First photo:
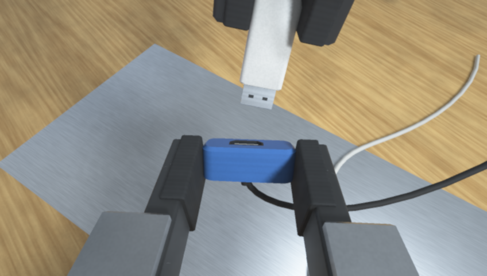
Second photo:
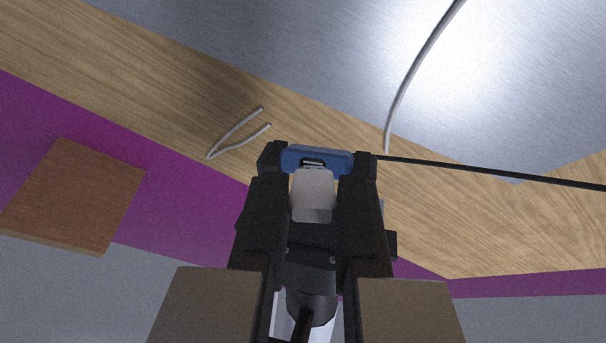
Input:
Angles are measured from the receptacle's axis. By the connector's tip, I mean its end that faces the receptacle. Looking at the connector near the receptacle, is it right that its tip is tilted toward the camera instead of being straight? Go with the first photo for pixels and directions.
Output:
No

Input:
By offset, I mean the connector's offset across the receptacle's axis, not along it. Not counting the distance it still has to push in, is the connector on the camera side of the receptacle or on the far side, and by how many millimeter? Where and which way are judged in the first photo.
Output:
On the far side, 1.5 mm.

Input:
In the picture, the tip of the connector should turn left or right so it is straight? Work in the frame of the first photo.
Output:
right

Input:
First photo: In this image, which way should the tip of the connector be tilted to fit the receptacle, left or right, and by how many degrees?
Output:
Right, 9 degrees

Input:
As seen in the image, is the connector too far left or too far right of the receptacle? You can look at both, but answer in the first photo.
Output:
Too far right

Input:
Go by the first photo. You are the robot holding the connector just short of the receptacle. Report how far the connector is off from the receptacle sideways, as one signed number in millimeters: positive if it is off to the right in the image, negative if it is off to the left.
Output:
+3.6 mm

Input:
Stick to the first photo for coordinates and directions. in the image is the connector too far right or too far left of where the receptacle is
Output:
too far right
